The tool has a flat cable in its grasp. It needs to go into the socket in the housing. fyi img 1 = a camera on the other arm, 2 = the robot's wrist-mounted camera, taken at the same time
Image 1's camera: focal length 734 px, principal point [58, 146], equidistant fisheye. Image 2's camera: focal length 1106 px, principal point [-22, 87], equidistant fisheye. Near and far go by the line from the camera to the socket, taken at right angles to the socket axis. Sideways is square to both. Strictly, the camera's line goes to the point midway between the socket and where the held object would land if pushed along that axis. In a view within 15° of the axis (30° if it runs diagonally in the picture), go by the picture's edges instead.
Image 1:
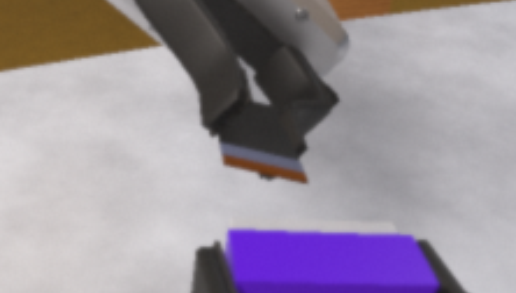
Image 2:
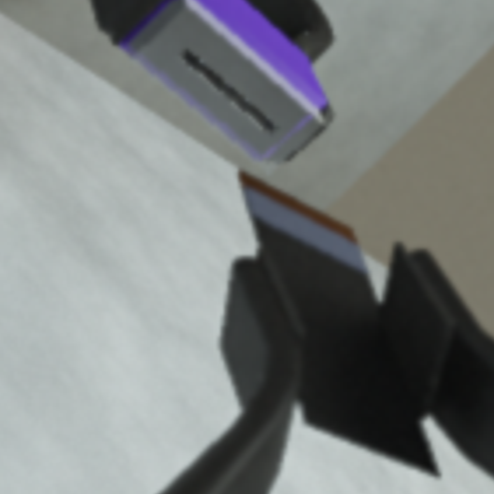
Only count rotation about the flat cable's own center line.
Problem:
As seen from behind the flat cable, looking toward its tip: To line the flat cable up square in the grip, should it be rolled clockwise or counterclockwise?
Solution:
counterclockwise
